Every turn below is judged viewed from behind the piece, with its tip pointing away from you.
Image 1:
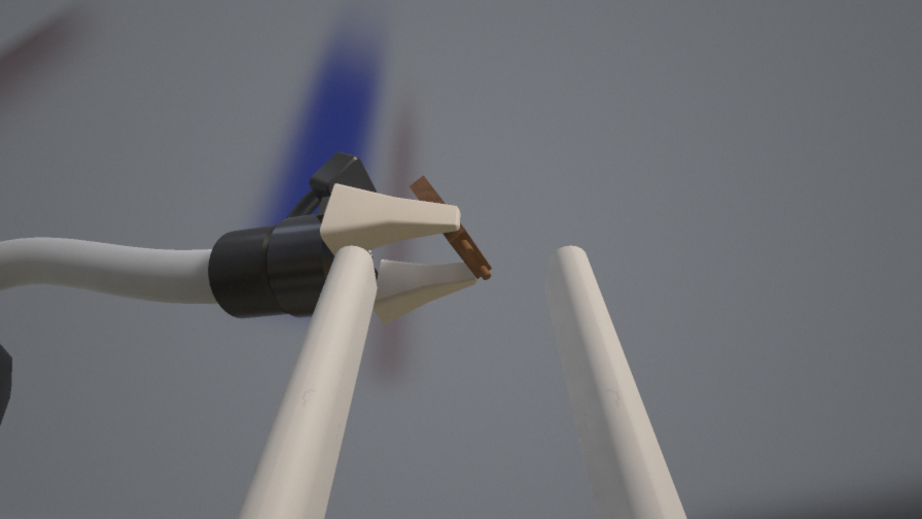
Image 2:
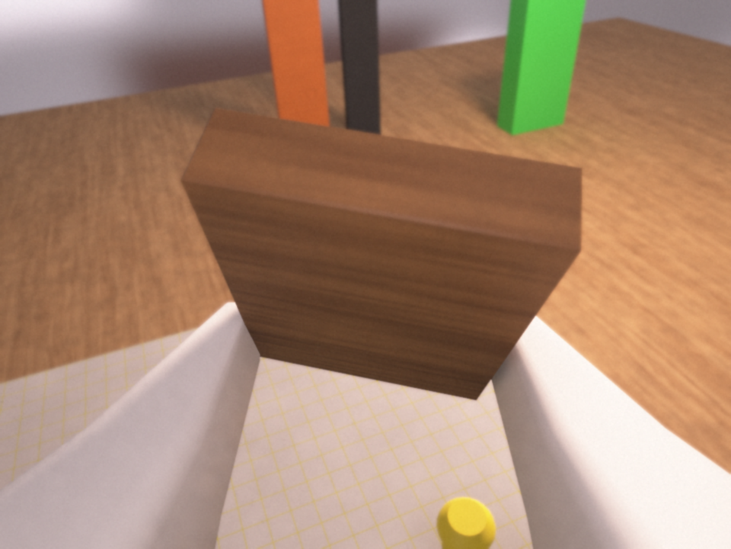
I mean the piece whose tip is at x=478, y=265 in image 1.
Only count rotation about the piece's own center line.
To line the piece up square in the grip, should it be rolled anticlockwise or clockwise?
anticlockwise
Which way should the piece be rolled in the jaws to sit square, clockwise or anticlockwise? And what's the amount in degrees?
anticlockwise, 11°
